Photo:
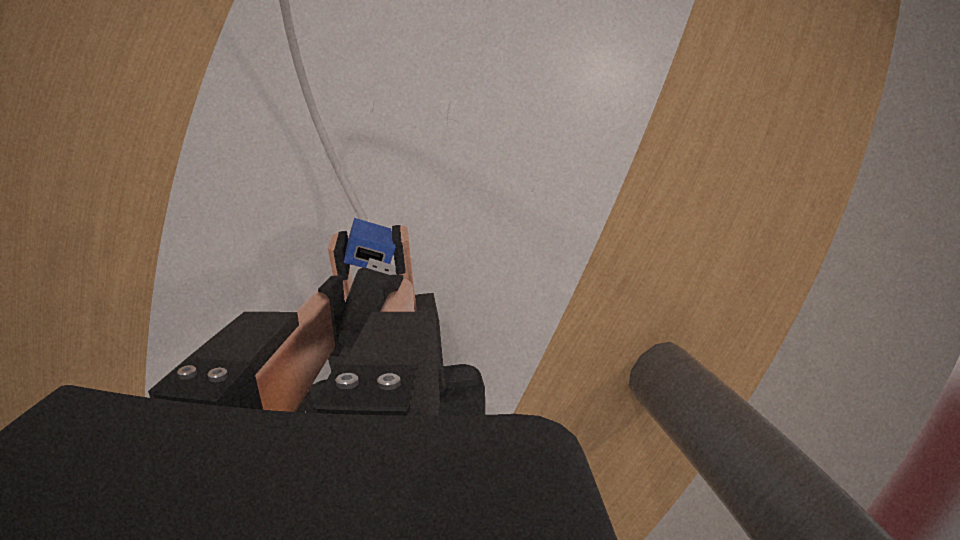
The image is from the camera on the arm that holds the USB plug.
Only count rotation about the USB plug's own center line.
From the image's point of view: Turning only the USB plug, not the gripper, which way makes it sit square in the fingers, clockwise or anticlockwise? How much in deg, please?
anticlockwise, 20.4°
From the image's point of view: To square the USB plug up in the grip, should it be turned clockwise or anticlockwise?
anticlockwise
